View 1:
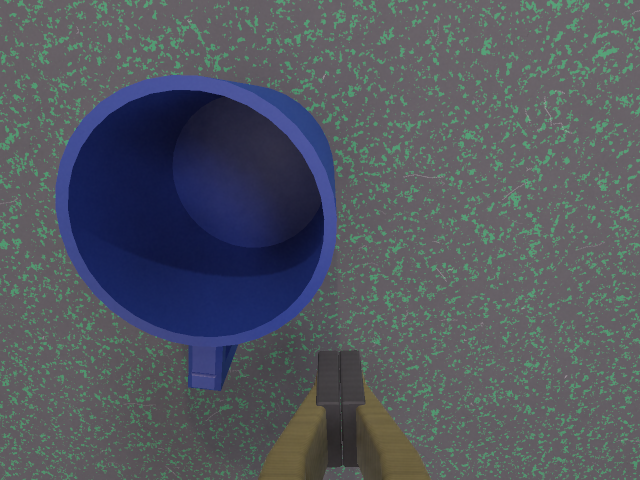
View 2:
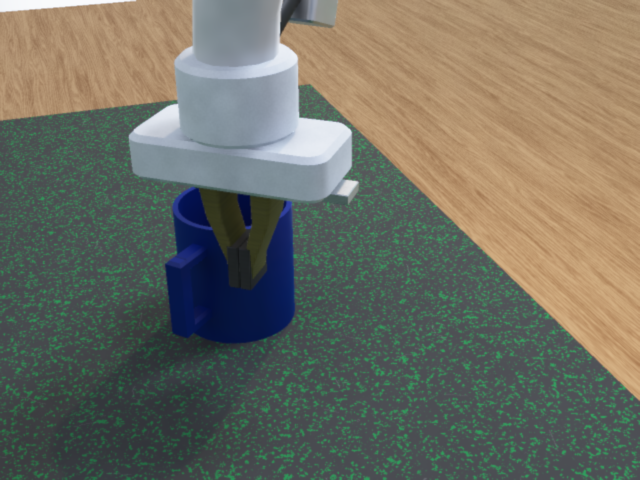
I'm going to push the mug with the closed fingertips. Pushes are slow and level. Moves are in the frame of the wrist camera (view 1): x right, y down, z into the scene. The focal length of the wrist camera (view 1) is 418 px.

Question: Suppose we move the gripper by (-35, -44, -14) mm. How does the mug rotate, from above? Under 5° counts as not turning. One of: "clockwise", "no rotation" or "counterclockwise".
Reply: no rotation

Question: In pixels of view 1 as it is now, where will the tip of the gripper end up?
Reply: (233, 260)

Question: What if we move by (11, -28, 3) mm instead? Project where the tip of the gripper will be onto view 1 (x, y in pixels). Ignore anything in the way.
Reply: (369, 299)

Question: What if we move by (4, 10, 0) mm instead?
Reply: (350, 406)

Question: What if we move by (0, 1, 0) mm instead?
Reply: (340, 381)

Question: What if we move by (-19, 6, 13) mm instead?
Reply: (288, 383)

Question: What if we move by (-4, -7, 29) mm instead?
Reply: (326, 340)

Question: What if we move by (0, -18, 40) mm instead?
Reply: (335, 311)

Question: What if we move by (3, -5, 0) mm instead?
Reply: (347, 364)

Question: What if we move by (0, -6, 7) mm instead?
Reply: (338, 358)
